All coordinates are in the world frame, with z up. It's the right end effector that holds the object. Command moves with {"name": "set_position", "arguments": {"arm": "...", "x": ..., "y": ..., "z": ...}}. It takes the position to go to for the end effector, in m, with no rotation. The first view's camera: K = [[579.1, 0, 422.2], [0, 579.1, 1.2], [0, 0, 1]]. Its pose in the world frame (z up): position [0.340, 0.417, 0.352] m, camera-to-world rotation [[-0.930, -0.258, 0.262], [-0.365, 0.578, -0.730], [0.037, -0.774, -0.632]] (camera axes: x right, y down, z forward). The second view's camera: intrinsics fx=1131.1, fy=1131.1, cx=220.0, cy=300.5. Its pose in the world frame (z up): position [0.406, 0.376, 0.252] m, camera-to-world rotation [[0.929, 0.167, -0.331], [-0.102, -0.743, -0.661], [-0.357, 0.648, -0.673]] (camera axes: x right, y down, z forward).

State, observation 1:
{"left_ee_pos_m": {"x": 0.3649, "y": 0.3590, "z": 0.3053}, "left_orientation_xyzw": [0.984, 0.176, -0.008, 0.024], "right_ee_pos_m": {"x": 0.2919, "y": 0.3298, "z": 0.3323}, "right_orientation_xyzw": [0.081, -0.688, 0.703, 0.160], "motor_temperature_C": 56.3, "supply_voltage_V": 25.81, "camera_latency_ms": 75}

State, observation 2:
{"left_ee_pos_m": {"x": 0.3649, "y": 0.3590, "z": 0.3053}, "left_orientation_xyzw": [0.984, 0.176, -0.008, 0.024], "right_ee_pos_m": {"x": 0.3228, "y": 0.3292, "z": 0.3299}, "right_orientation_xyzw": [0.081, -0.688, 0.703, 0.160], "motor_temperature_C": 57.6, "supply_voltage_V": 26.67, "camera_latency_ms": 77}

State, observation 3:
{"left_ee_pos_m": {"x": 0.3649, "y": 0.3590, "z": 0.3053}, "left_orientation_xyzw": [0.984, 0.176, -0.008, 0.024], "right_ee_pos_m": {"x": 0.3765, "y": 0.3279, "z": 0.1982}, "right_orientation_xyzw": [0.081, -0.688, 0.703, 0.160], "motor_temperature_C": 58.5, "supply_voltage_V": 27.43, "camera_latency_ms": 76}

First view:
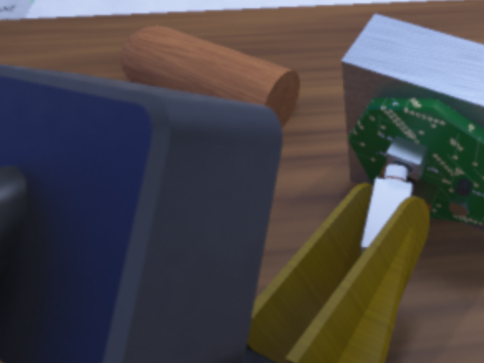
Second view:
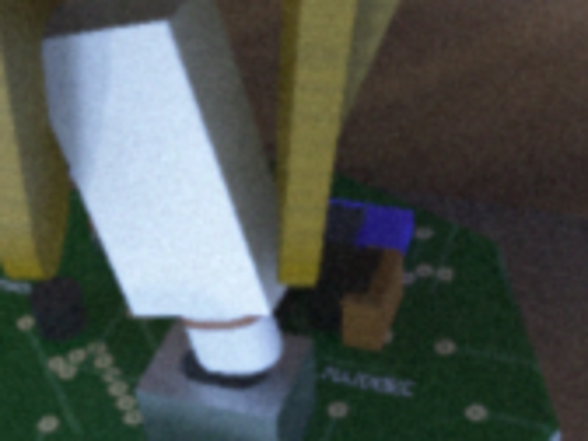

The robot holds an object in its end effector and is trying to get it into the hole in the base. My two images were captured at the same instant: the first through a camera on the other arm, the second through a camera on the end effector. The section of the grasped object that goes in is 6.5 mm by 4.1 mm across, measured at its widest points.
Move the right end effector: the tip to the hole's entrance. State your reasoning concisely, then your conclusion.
Now at {"x": 0.3765, "y": 0.3279, "z": 0.1982}
Move by {"x": -0.0014, "y": -0.0012, "z": 0.0001}
x: 0.3765 - 0.0014 = 0.3751
y: 0.3279 - 0.0012 = 0.3267
z: 0.1982 + 0.0001 = 0.1983
=> {"name": "set_position", "arguments": {"arm": "right", "x": 0.3751, "y": 0.3267, "z": 0.1983}}

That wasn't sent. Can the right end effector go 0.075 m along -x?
{"name": "set_position", "arguments": {"arm": "right", "x": 0.3015, "y": 0.3279, "z": 0.1982}}

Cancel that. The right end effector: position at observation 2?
{"x": 0.3228, "y": 0.3292, "z": 0.3299}
